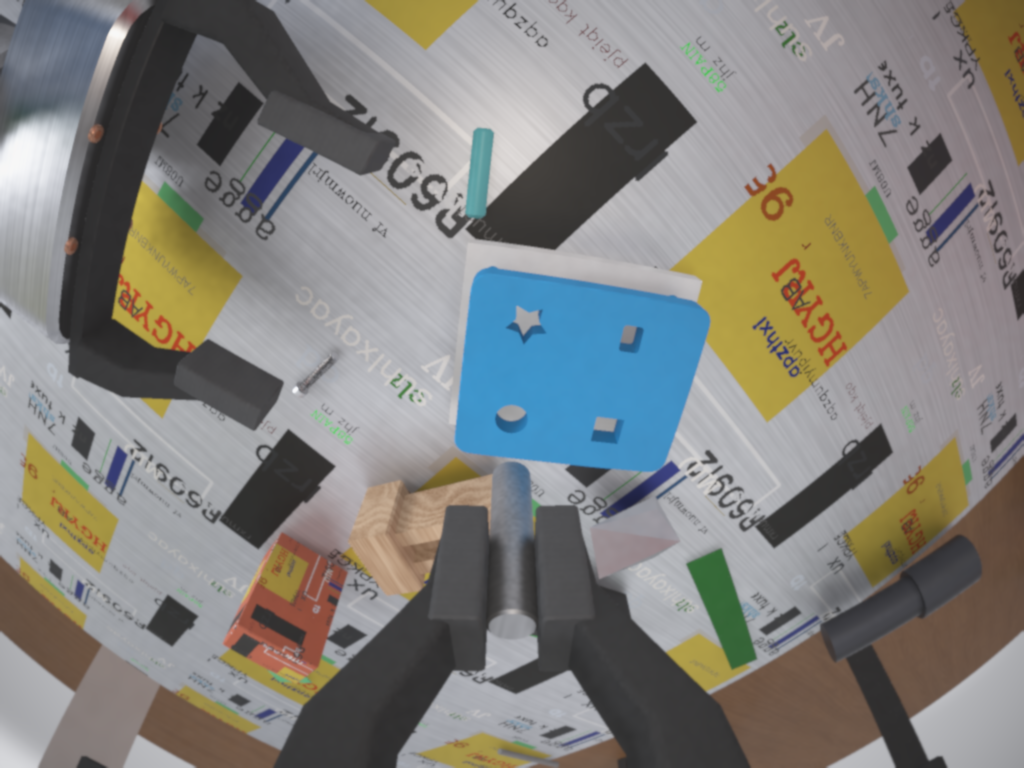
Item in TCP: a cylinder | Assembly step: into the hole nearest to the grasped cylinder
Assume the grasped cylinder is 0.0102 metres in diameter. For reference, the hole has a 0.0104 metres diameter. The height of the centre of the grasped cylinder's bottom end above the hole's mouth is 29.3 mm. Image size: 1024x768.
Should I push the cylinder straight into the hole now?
Yes. It's lined up and straight, so slide it straight in.
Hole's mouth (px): (511, 419)
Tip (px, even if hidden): (511, 475)
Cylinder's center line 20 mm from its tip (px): (511, 526)
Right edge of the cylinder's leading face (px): (528, 475)
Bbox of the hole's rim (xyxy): [495, 405, 527, 433]
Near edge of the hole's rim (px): (511, 405)
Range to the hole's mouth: 15.6 cm
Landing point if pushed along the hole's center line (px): (511, 419)
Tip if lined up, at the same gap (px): (511, 475)
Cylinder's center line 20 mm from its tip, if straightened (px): (511, 526)
